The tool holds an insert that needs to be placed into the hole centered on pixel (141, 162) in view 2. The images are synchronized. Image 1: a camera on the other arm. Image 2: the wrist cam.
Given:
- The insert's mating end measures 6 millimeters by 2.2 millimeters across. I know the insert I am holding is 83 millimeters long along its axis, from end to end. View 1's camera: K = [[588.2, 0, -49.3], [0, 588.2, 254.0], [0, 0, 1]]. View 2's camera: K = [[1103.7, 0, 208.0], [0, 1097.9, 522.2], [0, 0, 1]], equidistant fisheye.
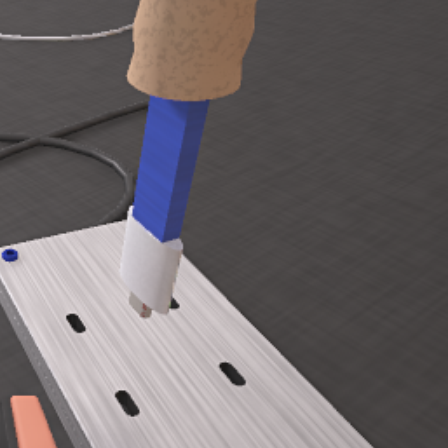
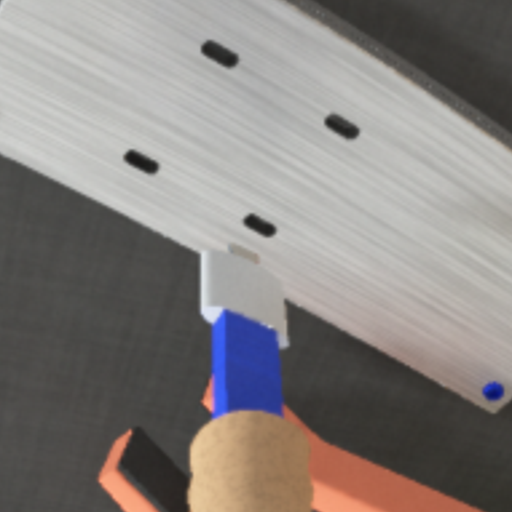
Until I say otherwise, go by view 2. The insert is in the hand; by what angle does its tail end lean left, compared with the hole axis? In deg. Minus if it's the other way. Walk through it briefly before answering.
Tip at (242, 252)
50 mm back along its center line: (250, 464)
If it were straight, that would be at (250, 464)
The difference has a component of 0.0 px left
At about 7.46 px/mm, that's 0.0 / 7.46 = 0.0 mm
Its tail end leans asin(0.0 / 50) = 0° that way
So: 0

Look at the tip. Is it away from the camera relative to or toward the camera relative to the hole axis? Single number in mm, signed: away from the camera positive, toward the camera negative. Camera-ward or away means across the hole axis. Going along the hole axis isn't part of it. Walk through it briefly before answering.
View 2: tip at (242, 252), hole at (141, 162)
View 1: tip at (139, 309), hole at (75, 323)
Let g be the gap along the axis, d the offset away from view 2's camera, and s the offset to the right in view 2
s ≈ 17.6 mm
In view 2 it looks 13.5 mm out along the axis: 0.5 g + 0.86 d - 0.08 s = 13.5
In view 1 it looks 4.3 mm out along the axis: 0.72 g - 0.6 d - 0.35 s = 4.3
Solving: g = 19.5 mm, d = 6.0 mm
So: 6.0

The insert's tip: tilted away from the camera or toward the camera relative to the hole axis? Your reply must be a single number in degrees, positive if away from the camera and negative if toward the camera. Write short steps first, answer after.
If it were straight, the insert would be seen about 35° from end-on
It's seen about 35° from end-on
Its tail end leans 35 - 35 = 0°
So: 0
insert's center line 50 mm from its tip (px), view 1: (184, 66)
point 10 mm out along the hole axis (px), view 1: (78, 292)
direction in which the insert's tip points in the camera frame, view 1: [0.06, 0.79, 0.61]
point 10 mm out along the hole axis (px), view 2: (138, 190)
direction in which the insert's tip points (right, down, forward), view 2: [0.00, -0.75, 0.66]
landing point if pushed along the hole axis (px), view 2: (239, 192)
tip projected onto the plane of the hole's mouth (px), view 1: (127, 373)
